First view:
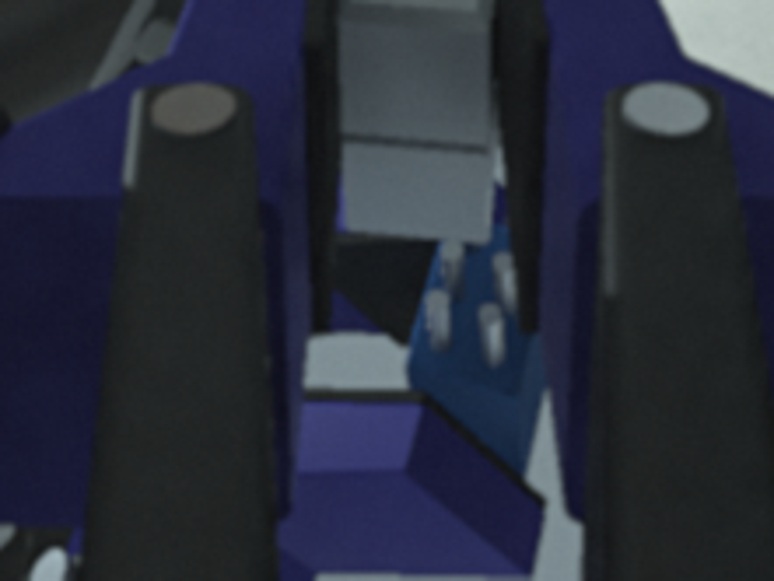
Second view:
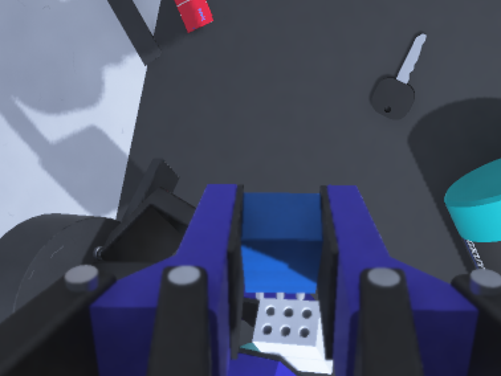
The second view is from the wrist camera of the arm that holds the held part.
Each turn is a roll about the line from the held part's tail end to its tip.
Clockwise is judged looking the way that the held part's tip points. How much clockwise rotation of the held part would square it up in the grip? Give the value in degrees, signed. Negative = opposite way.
0.0

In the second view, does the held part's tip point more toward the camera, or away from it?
Away
